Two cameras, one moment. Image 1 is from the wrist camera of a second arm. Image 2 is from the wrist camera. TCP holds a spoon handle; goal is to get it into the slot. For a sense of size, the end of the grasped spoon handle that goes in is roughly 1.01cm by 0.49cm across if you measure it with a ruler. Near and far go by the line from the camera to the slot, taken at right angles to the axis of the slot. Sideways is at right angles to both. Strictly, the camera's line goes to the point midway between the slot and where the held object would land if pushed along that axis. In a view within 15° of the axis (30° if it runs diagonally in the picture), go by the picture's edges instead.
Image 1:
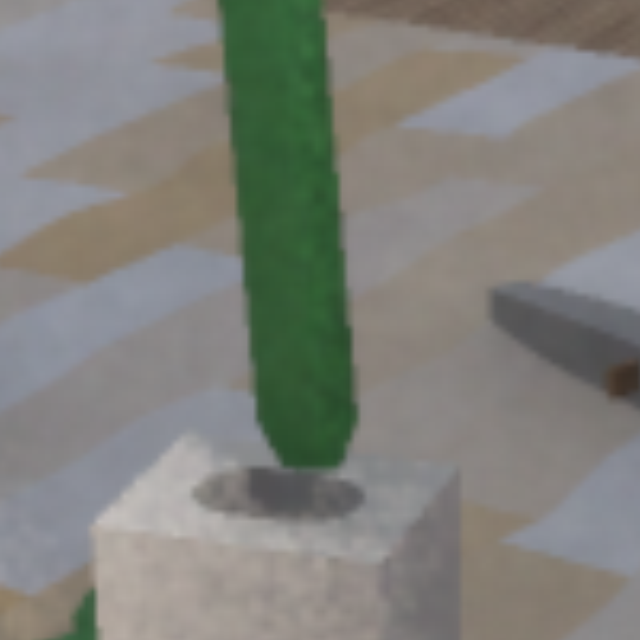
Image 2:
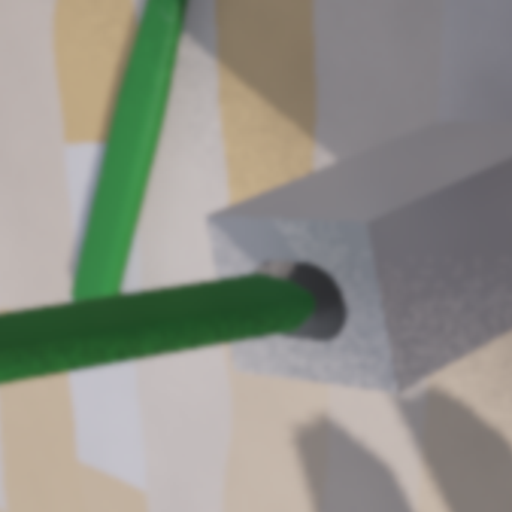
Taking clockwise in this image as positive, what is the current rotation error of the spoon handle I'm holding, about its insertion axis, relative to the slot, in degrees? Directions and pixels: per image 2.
+20.6°
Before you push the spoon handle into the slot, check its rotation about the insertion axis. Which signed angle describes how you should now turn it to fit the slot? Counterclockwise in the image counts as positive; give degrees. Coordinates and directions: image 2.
+20.6°
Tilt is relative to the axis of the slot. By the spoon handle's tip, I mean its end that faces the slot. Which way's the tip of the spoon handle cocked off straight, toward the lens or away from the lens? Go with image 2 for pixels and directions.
Toward
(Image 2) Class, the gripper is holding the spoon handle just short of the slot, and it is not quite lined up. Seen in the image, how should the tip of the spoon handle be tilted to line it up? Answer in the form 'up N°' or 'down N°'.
up 11.4°
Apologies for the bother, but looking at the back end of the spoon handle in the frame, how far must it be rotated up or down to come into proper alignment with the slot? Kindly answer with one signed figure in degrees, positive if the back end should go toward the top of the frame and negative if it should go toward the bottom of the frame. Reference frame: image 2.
-11.4°
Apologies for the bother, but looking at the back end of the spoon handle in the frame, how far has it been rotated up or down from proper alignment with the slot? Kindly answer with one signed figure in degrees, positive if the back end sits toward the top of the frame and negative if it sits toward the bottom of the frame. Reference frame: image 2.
+11.4°
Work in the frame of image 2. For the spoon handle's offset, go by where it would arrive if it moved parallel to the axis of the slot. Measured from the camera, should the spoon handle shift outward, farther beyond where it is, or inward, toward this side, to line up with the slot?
Outward
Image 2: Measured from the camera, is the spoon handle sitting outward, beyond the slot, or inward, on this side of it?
Inward
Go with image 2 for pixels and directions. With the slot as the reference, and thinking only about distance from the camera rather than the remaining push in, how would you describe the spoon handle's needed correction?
Further from the camera
